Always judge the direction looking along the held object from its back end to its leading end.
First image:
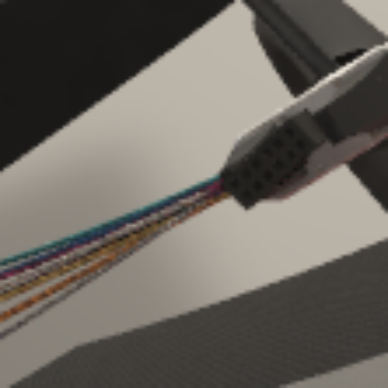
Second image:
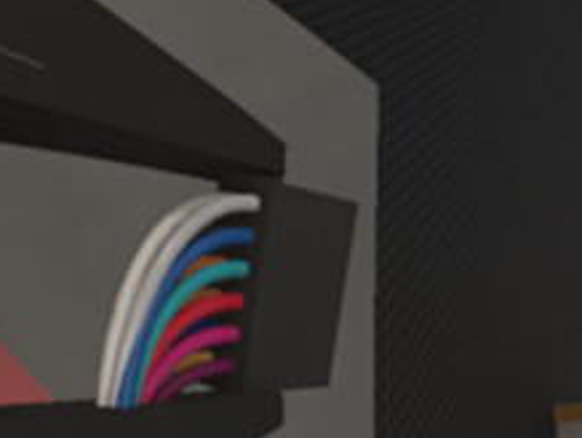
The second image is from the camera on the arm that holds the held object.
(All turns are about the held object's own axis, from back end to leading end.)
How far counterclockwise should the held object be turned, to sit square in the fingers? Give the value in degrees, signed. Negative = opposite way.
+11

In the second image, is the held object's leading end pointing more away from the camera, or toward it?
away

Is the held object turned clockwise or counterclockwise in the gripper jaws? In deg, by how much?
clockwise, 11°
